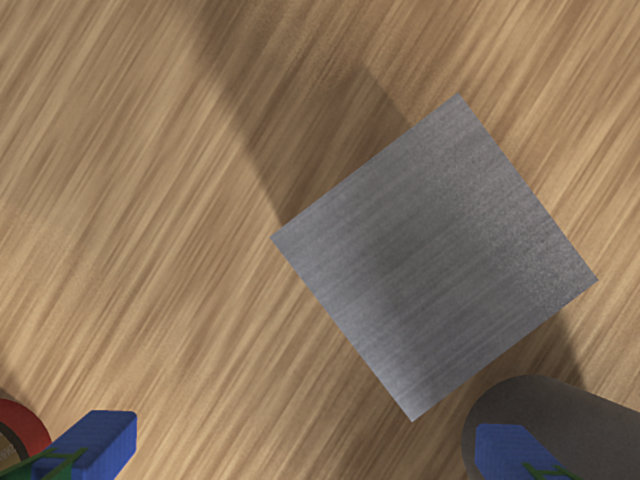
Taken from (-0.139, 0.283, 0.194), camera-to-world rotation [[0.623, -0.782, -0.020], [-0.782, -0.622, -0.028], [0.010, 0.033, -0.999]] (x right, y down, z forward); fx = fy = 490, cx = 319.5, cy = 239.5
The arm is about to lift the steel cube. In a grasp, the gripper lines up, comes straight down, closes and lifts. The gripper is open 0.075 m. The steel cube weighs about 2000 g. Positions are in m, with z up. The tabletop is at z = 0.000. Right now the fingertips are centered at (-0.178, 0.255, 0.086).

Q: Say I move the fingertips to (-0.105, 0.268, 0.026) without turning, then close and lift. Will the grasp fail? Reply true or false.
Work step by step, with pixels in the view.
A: Open fingertips: (301, 168) and (520, 177)
Their height above the table: 0.026 m
Way in: clear.
The fingers overlap it by 0.037 m from their tips.
They meet a corner or a slope.
That's too steep for friction to hold.
Answer: true

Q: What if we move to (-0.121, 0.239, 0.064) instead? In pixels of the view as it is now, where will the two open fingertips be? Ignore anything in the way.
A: (347, 270) and (628, 281)

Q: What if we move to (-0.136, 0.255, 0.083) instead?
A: (256, 283) and (585, 296)
